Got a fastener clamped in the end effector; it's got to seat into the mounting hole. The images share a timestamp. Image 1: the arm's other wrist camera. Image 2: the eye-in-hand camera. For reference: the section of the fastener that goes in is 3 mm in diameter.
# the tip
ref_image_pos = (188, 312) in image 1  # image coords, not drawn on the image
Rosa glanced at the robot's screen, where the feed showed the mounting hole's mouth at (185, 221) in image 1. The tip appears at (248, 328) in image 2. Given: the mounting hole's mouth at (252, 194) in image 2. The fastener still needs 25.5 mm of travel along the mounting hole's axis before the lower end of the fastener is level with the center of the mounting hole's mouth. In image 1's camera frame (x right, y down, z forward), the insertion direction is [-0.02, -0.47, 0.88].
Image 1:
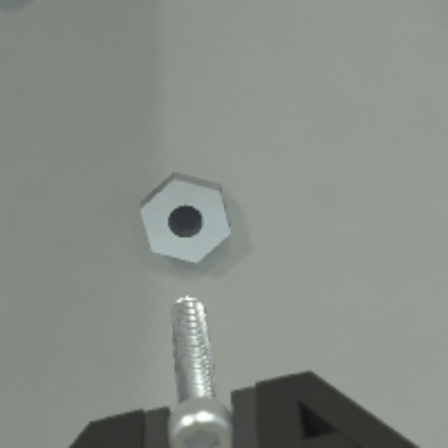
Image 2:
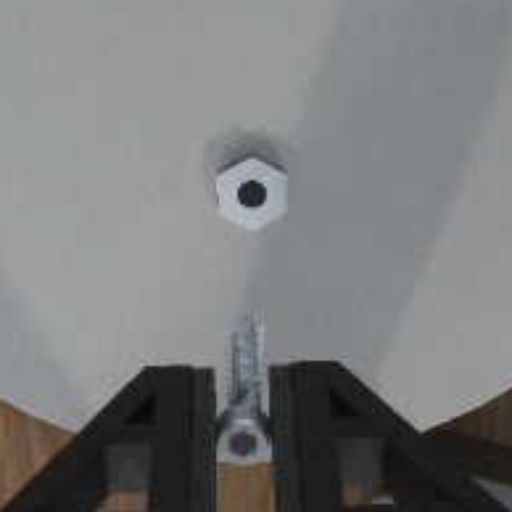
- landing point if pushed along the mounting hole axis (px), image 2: (244, 220)
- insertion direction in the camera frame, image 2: [-0.02, -0.47, 0.88]
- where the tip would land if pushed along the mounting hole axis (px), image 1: (187, 190)
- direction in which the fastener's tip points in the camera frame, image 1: [-0.06, -0.47, 0.88]
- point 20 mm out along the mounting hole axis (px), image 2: (256, 273)
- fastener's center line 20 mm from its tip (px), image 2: (242, 442)
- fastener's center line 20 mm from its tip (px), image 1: (202, 442)

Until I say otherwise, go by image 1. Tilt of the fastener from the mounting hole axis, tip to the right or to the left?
left

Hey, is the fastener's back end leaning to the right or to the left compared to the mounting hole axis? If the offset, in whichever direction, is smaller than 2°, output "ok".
right

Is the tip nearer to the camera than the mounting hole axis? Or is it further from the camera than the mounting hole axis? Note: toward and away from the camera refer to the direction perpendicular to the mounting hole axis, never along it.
nearer

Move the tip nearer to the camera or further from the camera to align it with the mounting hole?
further

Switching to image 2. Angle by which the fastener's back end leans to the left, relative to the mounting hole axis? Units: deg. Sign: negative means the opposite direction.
3

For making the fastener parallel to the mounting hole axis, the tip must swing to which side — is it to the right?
no

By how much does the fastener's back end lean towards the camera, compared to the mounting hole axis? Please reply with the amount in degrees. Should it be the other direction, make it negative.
1
